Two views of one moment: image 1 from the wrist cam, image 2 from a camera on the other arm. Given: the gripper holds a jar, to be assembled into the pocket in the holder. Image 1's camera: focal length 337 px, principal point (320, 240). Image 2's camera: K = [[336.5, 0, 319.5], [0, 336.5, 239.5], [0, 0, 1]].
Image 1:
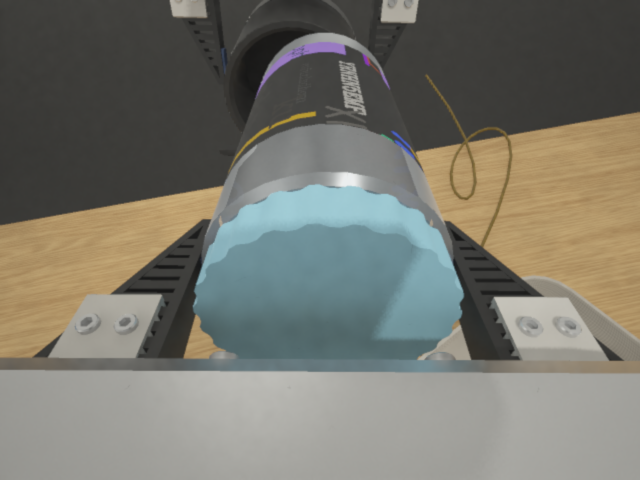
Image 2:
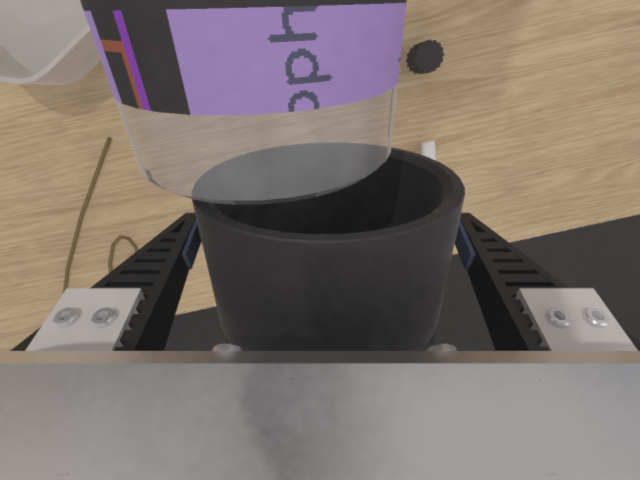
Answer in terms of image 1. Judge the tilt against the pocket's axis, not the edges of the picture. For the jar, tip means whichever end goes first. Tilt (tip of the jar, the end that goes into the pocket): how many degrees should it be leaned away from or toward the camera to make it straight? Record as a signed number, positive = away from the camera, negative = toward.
-5°
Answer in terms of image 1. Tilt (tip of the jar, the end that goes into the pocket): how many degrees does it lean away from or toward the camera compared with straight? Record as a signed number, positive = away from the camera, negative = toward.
5°
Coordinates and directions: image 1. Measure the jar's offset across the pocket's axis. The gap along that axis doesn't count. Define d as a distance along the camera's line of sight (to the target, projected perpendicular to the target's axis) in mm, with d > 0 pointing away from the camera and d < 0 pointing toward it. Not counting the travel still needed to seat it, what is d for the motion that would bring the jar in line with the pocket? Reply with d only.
4
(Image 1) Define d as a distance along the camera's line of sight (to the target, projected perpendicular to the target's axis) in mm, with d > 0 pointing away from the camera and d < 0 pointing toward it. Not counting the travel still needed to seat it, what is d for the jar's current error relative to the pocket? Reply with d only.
-4
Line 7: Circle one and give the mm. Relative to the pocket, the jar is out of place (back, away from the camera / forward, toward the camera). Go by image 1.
Forward, toward the camera, 4 mm
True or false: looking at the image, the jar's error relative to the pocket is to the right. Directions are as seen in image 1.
True
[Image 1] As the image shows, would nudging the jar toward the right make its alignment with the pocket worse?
Yes
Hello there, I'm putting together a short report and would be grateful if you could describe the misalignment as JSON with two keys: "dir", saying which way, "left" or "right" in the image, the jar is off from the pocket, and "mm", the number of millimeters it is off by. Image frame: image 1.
{"dir": "right", "mm": 16}
